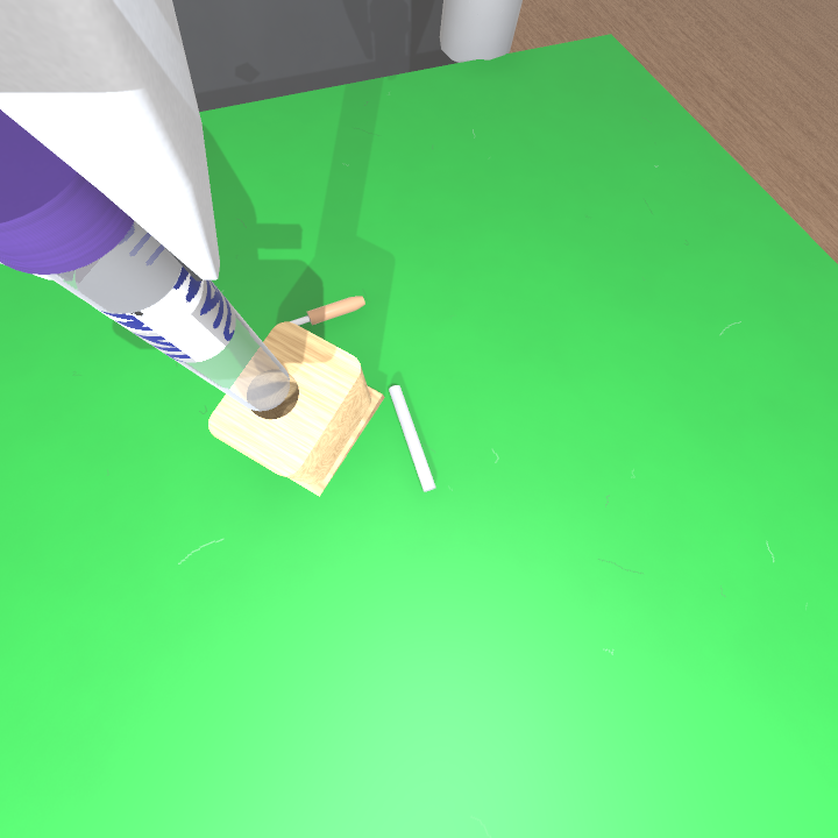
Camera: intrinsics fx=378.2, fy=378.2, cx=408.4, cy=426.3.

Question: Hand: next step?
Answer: It's lined up and straight, so push it straight in.
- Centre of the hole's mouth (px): (272, 394)
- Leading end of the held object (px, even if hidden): (263, 385)
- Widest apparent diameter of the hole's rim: 53 px
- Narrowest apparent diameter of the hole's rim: 48 px
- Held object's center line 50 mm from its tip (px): (203, 332)
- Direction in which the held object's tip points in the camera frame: [-0.01, 0.22, 0.98]
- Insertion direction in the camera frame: [0.00, 0.22, 0.97]
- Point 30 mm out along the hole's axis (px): (245, 370)
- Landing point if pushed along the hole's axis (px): (272, 393)
